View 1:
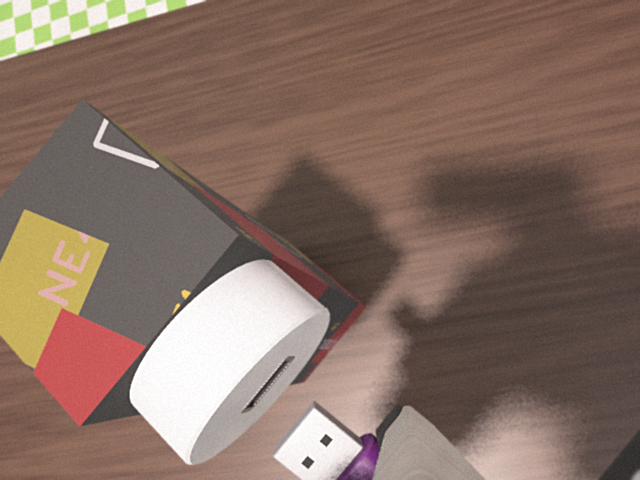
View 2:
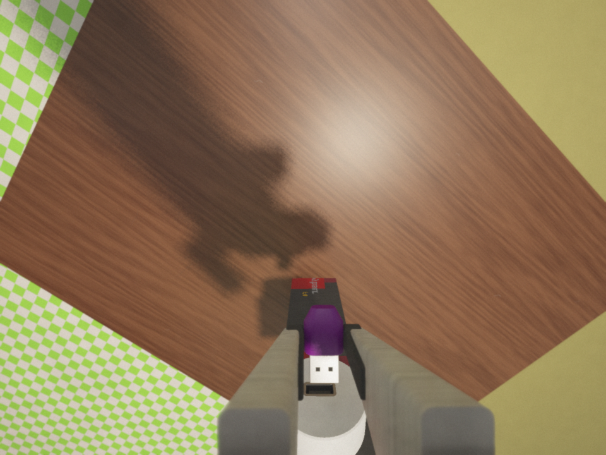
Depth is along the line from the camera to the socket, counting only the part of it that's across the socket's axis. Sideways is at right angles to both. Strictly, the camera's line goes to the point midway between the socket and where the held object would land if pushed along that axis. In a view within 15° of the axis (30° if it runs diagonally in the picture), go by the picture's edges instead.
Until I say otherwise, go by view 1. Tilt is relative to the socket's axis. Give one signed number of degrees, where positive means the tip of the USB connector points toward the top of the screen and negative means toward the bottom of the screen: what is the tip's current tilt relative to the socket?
-5

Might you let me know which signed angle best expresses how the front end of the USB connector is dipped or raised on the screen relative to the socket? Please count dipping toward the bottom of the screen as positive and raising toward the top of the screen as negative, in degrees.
+5°

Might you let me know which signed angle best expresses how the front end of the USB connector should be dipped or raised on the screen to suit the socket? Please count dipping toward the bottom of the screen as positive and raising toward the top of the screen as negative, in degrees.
-5°

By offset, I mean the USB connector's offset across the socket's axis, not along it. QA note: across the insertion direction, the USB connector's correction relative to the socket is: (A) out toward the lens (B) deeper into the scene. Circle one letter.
B

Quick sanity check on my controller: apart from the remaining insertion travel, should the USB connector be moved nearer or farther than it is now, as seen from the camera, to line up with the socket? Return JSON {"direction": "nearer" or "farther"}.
{"direction": "farther"}

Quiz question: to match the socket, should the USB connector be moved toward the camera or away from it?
Away from it

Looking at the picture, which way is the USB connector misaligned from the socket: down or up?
Down

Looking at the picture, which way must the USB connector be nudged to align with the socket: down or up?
Up

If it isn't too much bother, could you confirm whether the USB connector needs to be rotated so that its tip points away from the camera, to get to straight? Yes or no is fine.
Yes

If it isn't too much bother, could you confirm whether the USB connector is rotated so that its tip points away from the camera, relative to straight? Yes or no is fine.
No

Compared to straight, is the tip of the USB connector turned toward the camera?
Yes
